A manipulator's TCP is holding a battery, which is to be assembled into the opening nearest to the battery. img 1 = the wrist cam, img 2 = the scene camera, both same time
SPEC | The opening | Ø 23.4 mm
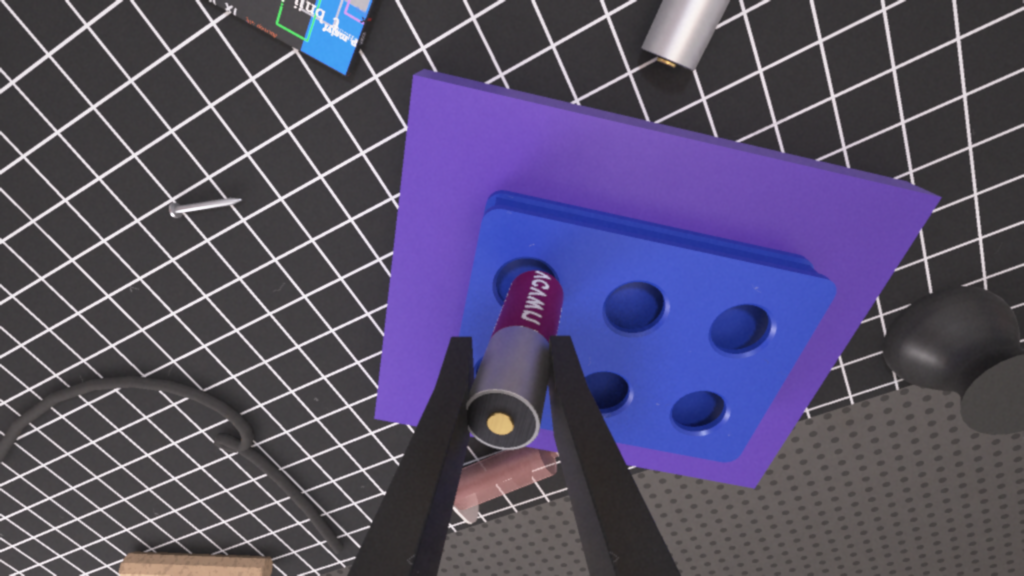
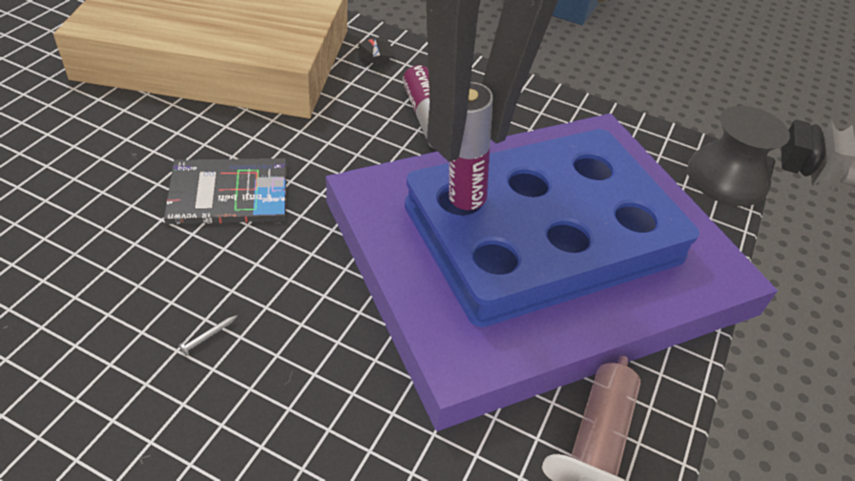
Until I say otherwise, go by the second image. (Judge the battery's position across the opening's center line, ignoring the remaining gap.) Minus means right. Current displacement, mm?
-4.3 mm
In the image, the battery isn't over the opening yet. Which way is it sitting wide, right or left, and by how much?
Right, 4.3 mm
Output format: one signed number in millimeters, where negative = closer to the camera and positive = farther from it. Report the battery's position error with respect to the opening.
1.3
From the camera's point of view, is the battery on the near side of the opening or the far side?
The far side.
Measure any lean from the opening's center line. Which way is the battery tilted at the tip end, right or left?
Right
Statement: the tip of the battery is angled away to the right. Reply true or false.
true
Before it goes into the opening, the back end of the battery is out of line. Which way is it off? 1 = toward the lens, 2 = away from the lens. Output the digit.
1
